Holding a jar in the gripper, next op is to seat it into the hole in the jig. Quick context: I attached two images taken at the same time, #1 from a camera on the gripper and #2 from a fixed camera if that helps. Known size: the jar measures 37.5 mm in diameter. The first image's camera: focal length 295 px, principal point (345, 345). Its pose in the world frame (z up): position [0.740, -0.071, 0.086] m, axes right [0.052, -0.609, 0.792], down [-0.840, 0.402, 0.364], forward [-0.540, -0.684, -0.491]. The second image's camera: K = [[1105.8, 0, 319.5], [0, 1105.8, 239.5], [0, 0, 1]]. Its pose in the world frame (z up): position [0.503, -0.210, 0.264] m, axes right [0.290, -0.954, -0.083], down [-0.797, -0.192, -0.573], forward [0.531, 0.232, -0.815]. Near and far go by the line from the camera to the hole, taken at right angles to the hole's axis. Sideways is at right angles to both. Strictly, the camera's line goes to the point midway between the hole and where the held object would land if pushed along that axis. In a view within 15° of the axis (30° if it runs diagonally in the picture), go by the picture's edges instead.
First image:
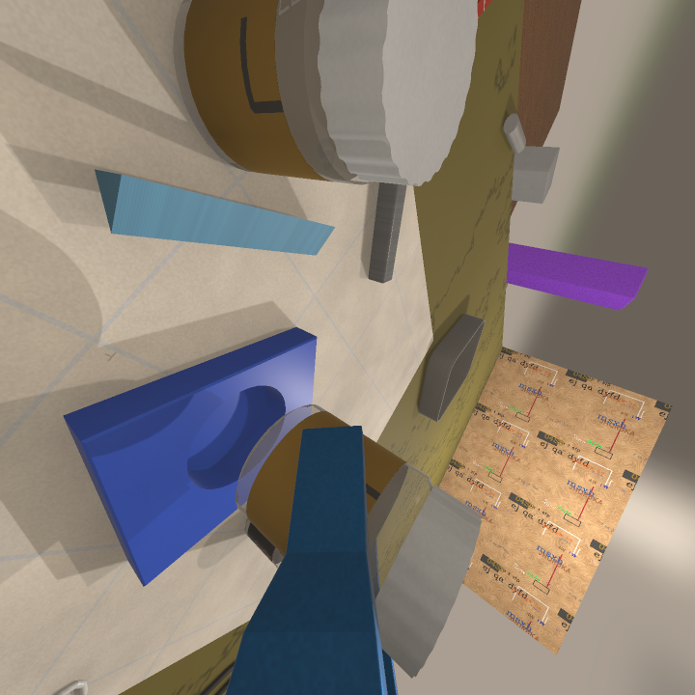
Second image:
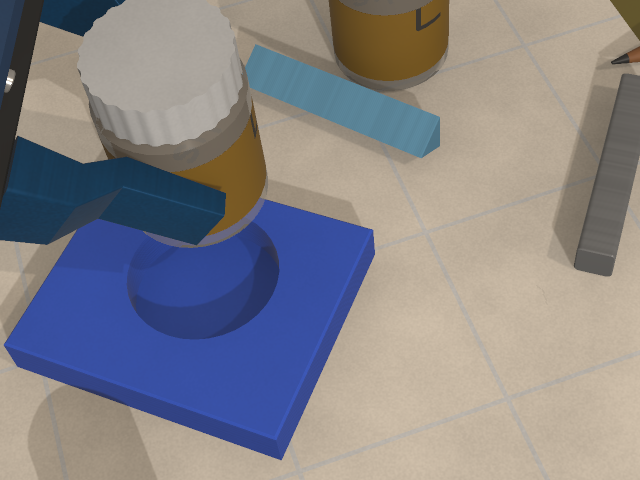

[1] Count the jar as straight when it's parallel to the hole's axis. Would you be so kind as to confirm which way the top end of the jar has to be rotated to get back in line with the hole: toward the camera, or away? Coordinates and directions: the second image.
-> Away
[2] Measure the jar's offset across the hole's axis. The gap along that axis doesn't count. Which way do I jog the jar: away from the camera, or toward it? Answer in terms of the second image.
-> toward
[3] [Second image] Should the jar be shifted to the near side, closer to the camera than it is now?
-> Yes
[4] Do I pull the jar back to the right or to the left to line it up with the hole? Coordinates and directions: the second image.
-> left
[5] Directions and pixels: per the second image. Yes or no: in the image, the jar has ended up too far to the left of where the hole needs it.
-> No
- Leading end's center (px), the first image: (282, 454)
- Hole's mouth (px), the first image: (243, 436)
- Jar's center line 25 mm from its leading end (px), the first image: (345, 504)
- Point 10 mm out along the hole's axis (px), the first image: (260, 451)
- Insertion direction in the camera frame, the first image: [-0.79, -0.36, 0.49]
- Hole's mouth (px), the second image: (202, 272)
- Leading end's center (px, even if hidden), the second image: (198, 191)
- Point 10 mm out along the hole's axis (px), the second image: (196, 252)
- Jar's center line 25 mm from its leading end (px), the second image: (181, 133)
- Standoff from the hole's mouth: 23 mm
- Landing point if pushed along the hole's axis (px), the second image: (212, 242)
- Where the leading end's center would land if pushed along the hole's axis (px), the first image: (237, 418)
